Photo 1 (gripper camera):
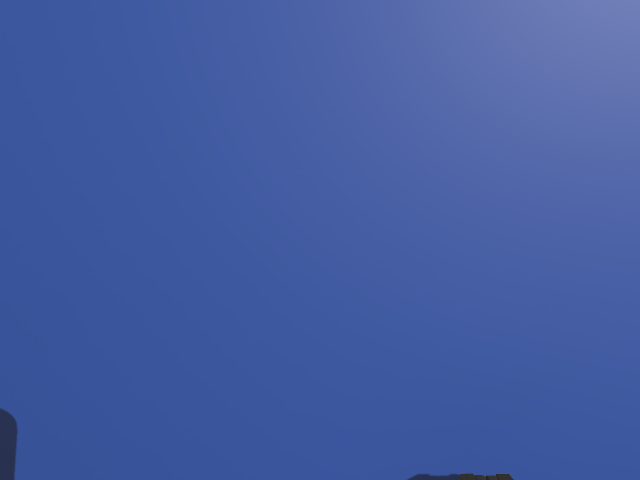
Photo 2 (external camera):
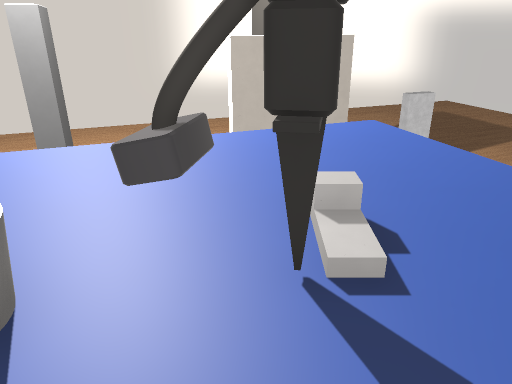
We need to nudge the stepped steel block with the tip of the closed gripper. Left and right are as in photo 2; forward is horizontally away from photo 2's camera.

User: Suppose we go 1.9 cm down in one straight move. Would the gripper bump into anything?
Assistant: Yes.
